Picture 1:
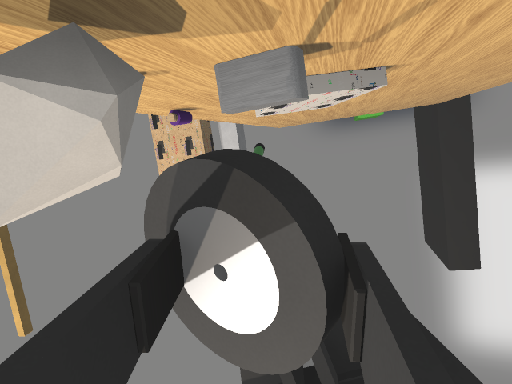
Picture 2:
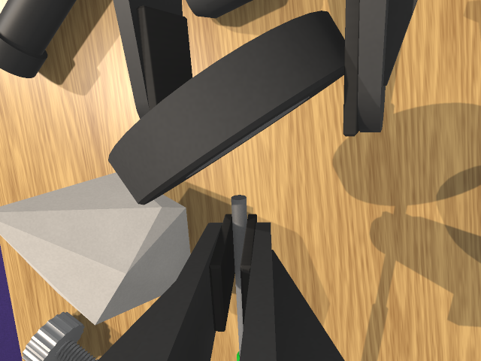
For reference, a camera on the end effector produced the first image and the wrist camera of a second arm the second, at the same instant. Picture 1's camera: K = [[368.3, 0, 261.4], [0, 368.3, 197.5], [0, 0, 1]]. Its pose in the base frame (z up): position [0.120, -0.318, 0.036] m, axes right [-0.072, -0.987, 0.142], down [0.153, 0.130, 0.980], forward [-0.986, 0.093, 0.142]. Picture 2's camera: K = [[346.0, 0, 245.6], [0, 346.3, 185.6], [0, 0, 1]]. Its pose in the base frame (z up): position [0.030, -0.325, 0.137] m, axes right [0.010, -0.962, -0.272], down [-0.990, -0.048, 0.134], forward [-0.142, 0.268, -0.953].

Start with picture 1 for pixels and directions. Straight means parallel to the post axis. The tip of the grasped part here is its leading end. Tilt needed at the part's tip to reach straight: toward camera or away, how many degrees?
Away, 11°
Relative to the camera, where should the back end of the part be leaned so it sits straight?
Toward the camera
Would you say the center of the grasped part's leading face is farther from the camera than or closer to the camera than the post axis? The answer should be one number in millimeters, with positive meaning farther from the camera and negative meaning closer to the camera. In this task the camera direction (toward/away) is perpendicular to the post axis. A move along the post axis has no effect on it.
1.1
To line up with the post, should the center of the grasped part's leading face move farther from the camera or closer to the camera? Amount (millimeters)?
1.1 mm closer
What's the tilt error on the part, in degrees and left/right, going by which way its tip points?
31° right
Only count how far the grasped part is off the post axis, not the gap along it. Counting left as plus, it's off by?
-4.0 mm
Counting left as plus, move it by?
4.0 mm
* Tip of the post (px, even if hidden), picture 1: [239, 222]
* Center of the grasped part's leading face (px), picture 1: [248, 252]
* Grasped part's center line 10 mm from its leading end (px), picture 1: [222, 271]
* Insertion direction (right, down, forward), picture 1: [0.05, -0.32, 0.95]
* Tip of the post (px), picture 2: [238, 197]
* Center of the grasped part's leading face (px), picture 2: [247, 138]
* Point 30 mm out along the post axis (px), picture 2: [232, 67]
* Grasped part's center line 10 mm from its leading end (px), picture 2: [222, 99]
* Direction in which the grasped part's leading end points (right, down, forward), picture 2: [0.54, 0.83, 0.09]
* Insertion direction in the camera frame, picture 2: [0.04, 0.95, 0.31]
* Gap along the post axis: 15.0 mm
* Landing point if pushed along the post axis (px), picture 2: [249, 201]
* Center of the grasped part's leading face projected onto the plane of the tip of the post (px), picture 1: [252, 229]
